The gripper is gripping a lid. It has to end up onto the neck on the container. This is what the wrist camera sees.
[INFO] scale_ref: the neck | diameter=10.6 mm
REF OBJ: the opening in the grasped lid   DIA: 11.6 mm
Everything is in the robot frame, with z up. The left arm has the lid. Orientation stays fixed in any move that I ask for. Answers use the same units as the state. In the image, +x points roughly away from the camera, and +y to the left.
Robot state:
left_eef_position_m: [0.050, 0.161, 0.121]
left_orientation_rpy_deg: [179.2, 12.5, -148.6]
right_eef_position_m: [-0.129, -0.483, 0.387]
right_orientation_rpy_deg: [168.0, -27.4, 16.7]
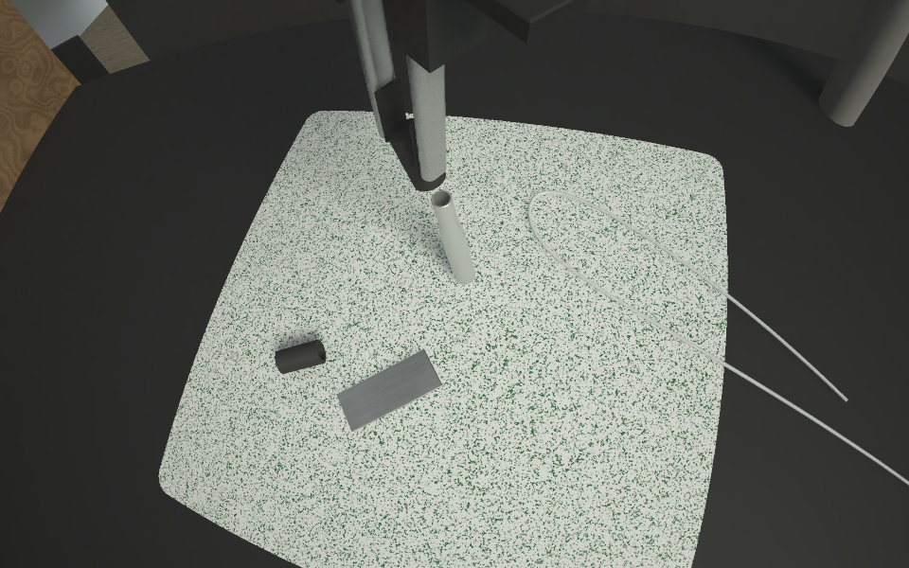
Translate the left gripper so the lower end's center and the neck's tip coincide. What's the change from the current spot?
[-0.002, -0.003, -0.014]
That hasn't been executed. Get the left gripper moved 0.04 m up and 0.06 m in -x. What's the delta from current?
[-0.060, 0.000, 0.040]
